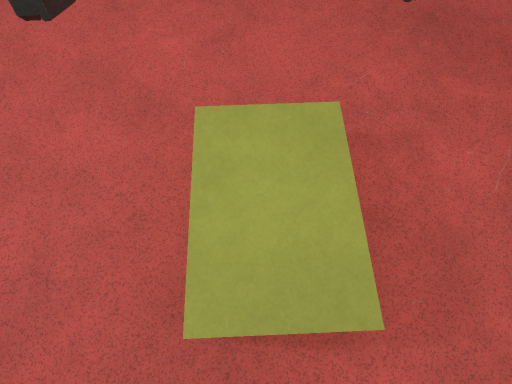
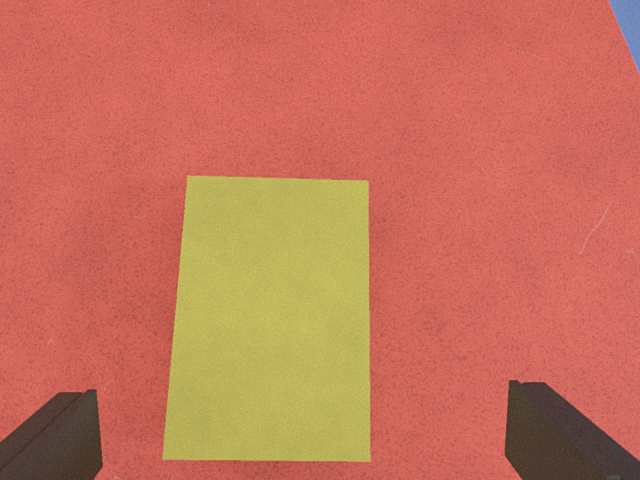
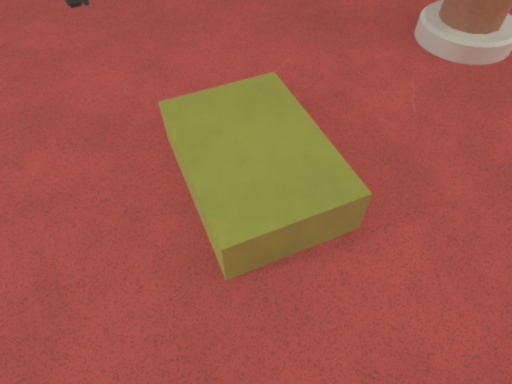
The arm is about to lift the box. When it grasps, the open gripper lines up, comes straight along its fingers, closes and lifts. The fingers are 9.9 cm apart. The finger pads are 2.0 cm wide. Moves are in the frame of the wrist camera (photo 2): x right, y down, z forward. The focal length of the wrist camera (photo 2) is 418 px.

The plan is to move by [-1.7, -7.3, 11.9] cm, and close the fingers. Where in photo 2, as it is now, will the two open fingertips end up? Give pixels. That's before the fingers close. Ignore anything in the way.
[186, 187] and [374, 186]

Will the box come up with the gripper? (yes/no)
yes
